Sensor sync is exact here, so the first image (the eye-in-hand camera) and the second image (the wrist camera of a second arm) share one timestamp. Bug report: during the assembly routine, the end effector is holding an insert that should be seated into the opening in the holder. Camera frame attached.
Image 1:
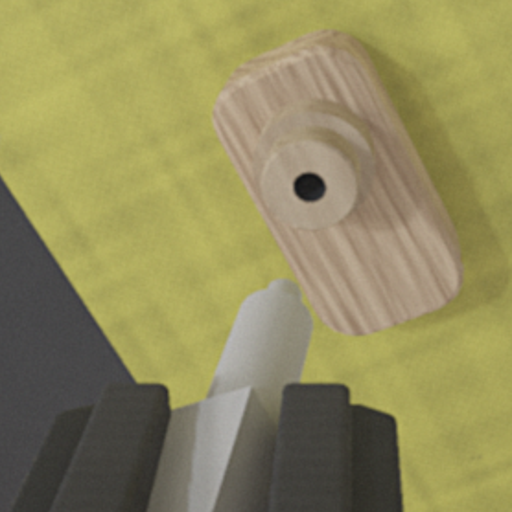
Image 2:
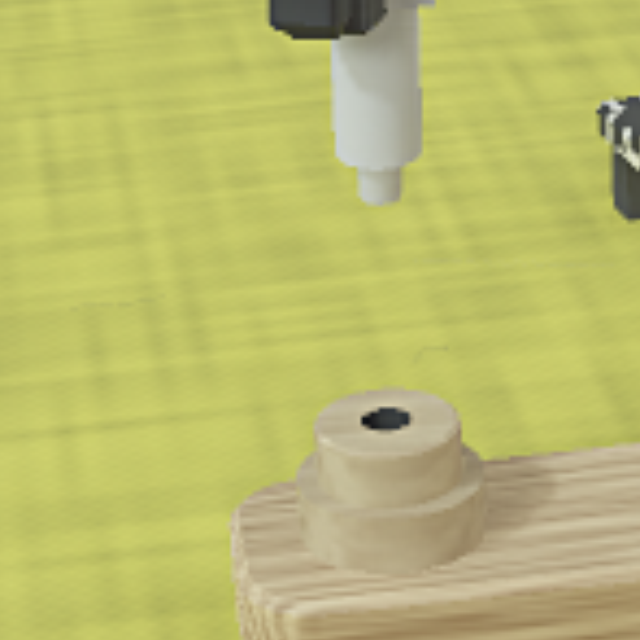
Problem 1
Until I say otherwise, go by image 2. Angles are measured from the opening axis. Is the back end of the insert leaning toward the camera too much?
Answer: Yes
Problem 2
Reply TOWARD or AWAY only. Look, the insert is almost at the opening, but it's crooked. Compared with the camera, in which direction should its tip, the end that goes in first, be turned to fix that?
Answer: TOWARD
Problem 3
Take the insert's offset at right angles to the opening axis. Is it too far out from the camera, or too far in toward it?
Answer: Too far in toward the camera, 1 mm.
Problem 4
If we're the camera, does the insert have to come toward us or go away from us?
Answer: away from us
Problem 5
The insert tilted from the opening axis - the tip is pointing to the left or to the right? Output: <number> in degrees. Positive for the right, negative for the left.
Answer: -1
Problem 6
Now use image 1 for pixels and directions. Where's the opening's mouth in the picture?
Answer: [309, 187]
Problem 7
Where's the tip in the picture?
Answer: [284, 293]
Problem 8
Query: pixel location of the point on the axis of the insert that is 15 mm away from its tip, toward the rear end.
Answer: [251, 398]
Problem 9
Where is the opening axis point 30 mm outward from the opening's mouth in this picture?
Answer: [282, 327]
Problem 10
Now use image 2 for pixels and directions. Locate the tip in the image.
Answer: [380, 195]
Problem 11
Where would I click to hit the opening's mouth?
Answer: [386, 419]
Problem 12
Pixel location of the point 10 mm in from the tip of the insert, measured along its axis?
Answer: [376, 94]
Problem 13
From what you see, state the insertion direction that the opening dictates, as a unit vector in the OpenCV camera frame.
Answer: [0.09, 0.94, 0.33]
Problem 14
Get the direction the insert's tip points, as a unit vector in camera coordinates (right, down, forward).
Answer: [0.07, 0.90, 0.42]
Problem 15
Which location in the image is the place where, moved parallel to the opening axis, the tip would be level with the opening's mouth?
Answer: [395, 424]
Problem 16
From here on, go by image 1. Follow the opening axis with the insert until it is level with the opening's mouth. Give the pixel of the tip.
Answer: [304, 194]
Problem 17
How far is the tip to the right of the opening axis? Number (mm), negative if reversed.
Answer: 0
